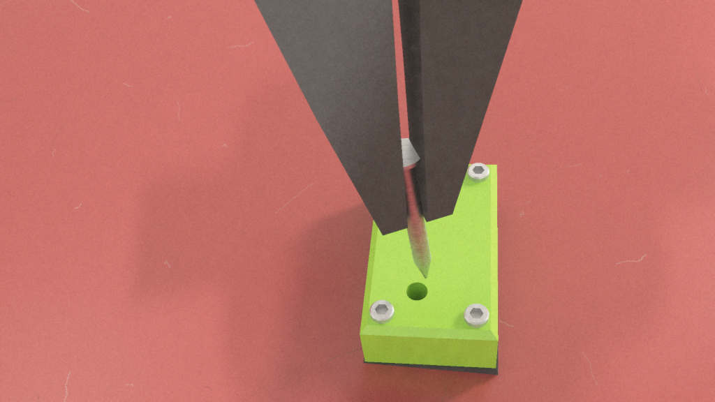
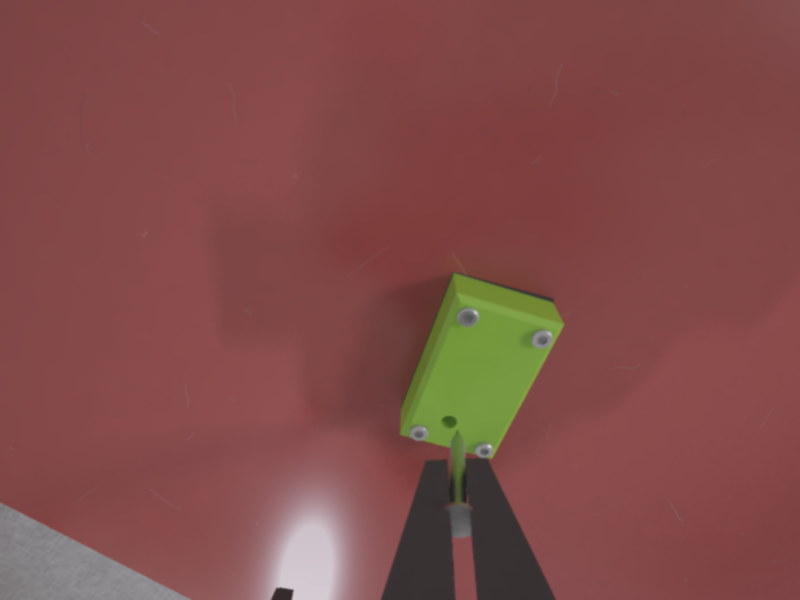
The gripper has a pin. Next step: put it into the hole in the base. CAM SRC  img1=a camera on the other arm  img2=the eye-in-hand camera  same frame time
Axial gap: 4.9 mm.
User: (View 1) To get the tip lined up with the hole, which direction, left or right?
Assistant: Left
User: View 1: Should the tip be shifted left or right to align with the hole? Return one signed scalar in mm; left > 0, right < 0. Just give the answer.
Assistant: 3
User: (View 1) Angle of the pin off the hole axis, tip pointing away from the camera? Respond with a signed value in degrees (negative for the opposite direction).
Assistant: -8.7
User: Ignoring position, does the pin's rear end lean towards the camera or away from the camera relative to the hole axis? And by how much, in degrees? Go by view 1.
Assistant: Away, 8.7 deg
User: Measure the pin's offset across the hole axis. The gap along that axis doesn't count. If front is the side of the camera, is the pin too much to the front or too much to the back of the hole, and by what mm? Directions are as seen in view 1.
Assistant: Too much to the back, 1 mm.
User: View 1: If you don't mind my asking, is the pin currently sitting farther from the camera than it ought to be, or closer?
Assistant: farther
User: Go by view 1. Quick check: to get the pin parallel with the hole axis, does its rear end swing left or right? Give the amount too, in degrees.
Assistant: Right, 5.1 deg
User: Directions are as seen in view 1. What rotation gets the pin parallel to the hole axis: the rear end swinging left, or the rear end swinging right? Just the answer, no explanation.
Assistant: Right
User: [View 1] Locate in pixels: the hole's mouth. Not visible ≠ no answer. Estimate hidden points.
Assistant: [416, 291]
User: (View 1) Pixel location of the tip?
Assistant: [425, 277]
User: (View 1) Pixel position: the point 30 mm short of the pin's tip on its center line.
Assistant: [409, 192]
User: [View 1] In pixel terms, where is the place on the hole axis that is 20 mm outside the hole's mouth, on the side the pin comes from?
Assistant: [413, 247]
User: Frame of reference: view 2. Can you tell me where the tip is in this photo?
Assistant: [457, 430]
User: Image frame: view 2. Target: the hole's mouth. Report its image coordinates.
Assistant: [448, 422]
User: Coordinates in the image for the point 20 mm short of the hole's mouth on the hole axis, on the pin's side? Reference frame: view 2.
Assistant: [451, 465]
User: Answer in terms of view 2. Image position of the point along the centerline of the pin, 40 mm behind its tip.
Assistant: [458, 515]
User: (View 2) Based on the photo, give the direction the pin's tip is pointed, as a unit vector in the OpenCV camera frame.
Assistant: [0.11, -0.32, 0.94]
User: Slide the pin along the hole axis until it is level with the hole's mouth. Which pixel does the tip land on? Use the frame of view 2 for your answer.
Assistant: [456, 421]
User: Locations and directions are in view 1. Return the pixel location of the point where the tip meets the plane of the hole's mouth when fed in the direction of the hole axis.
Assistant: [426, 287]
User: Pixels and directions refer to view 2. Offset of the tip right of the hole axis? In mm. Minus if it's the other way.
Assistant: 3
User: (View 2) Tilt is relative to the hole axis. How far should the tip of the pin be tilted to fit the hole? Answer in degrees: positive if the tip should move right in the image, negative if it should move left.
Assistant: -2.5°
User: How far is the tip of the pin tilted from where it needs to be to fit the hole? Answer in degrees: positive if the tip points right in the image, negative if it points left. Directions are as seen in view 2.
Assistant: +2.5°
